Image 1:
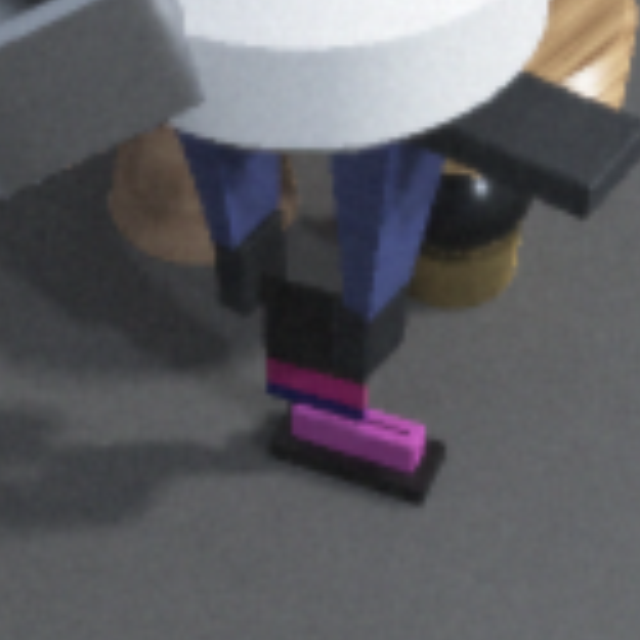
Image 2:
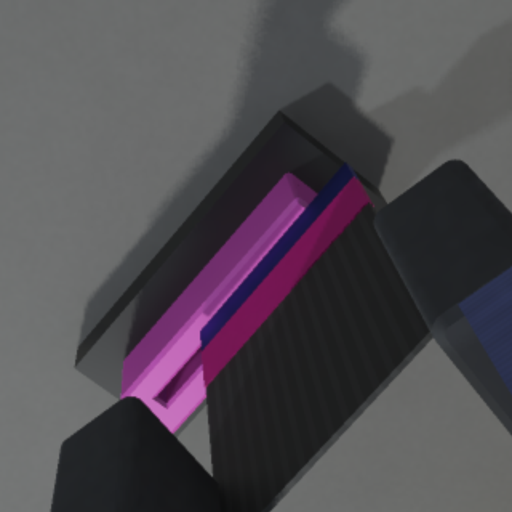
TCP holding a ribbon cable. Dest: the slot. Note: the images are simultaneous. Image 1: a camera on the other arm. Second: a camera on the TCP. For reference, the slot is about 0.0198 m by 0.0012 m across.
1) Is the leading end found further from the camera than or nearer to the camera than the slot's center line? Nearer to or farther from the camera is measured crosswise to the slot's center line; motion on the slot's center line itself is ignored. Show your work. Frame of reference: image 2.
Image 2: leading end at [273, 251], slot at [232, 322]
Image 1: leading end at [315, 407], slot at [357, 416]
Let g be the gap along the axis, d the offset away from image 2's camera, and s the offset to the right in image 2
s ≈ 4.7 mm
In image 2 it looks -5.4 mm out along the axis: 0.43 g + 0.9 d - 0.05 s = -5.4
In image 1 it looks 1.5 mm out along the axis: 0.65 g + 0.37 d + 0.66 s = 1.5
Solving: g = 1.1 mm, d = -6.3 mm
Answer: nearer
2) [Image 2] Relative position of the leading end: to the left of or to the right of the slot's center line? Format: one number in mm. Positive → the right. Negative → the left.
+4.7
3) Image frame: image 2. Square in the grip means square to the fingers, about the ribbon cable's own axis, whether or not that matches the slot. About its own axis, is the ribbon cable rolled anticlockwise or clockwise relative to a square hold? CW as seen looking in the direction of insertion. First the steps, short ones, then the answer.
Across its leading end, its midline runs from [203, 331] to [347, 165]
Square in the fingers, that would run from [186, 315] to [365, 183]
So it's rolled about 13° anticlockwise
Answer: anticlockwise
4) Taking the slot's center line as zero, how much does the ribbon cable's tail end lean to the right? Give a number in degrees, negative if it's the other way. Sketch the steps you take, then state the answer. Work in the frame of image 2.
Leading end at [273, 251]
30 mm back along its center line: [324, 438]
If it were straight, that would be at [324, 438]
The difference has a component of 0.0 px to the right
At about 17.17 px/mm, that's 0.0 / 17.17 = 0.0 mm
Its tail end leans asin(0.0 / 30) = 0° that way
Answer: 0
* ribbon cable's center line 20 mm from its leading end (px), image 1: [314, 332]
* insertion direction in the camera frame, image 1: [0.02, 0.60, 0.80]
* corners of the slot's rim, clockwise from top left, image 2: [300, 234], [311, 243], [166, 405], [156, 397]
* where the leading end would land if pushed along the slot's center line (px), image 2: [272, 246]
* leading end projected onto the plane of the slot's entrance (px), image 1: [315, 411]
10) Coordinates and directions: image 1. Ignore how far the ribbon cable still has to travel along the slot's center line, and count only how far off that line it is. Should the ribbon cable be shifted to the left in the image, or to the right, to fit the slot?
It should be shifted to the right.
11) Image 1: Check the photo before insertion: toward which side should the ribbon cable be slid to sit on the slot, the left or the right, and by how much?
The right, 7.7 mm
